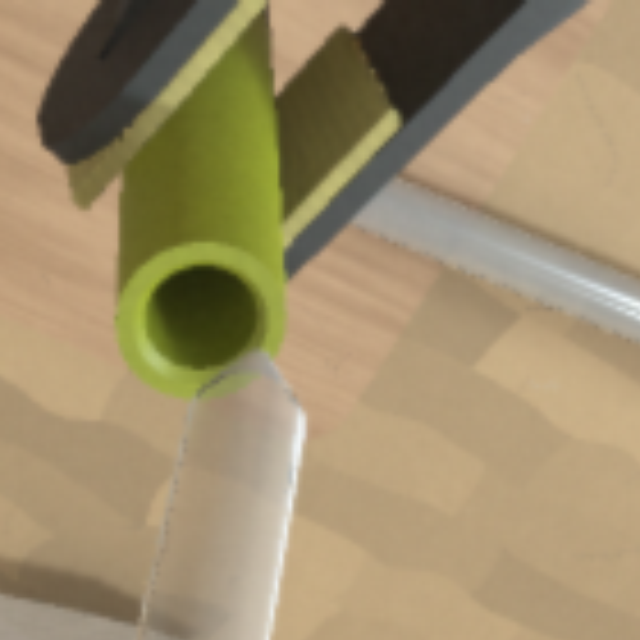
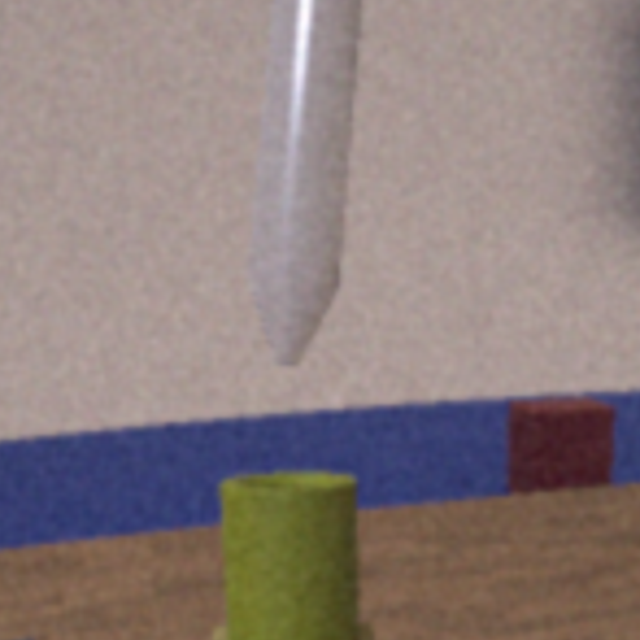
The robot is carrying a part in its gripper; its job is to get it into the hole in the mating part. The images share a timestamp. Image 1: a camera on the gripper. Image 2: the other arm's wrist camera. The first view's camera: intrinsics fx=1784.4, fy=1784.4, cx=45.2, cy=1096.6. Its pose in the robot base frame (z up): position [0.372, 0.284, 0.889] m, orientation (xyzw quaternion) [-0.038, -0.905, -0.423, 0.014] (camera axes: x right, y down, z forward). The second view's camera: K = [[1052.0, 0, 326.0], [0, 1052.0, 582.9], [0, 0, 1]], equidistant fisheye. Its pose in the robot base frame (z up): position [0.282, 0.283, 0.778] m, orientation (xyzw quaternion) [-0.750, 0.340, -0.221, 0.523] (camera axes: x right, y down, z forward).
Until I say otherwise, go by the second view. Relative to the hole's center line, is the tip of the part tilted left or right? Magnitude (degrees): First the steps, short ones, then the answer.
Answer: Tip at (287, 364)
30 mm back along its center line: (311, 65)
If it were straight, that would be at (279, 55)
The difference has a component of 32.0 px right
At about 10.44 px/mm, that's 32.0 / 10.44 = 3.1 mm
Its tail end leans asin(3.1 / 30) = 6° that way, so its tip points left
=> 6° left
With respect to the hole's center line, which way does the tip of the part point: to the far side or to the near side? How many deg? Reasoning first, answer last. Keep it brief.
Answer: If it were straight, the part would be seen about 89° from end-on
It's seen about 95° from end-on
Its tail end leans 95 - 89 = 6° to the far side, so its tip points to the near side
=> 6° to the near side
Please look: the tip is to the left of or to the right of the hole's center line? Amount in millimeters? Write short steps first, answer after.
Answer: Tip at (287, 364), hole at (288, 480)
Gap along the axis ≈ 11.8 mm
Pushed straight in, it lands at (290, 488)
Its miss has a component of 1.6 px right
Scale that way ≈ 10.19 px/mm
Offset = 1.6 / 10.19 = 0.2 mm
=> 0.2 mm right
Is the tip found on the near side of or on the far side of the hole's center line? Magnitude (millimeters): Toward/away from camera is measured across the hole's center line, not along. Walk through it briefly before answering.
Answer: The second view: tip at (287, 364), hole at (288, 480)
The first view: tip at (257, 362), hole at (200, 324)
Let g be the gap along the axis, d the offset away from the second view's camera, and s the offset to the right in the second view
s ≈ 0.2 mm
In the second view it looks 11.0 mm out along the axis: 0.99 g + 0.12 d = 11.0
In the first view it looks 4.2 mm across the axis (right is positive): -0.73 d - 0.68 s = 4.2
Solving: g = 11.8 mm, d = -5.9 mm
=> 5.9 mm to the near side
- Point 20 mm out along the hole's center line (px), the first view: (202, 481)
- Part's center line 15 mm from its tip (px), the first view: (232, 487)
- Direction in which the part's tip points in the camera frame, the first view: [0.18, -0.81, 0.55]
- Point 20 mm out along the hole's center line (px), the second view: (283, 282)
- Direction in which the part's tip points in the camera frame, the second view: [-0.08, 0.99, 0.12]
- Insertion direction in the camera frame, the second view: [0.02, 0.98, 0.22]
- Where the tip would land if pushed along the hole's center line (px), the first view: (253, 273)
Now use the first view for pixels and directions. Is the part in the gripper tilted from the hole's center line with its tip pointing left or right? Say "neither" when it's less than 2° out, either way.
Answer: Right
